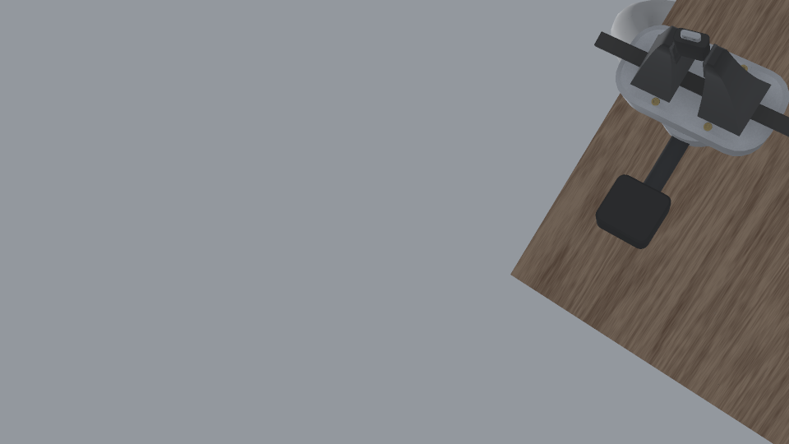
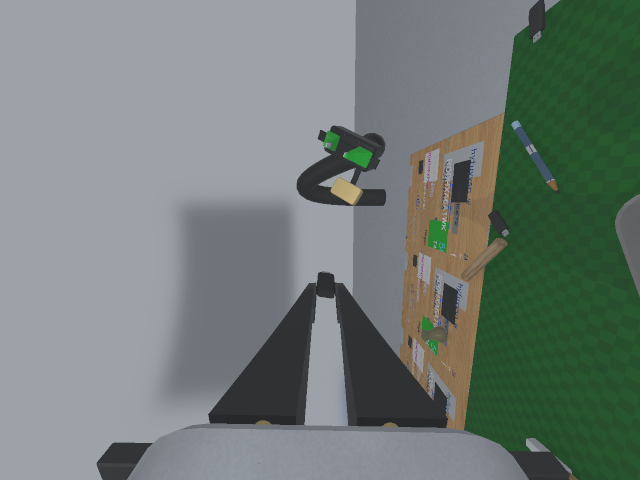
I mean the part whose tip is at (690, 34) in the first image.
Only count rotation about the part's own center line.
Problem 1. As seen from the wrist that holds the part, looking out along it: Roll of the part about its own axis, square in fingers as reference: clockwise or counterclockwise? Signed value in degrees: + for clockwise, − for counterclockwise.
9
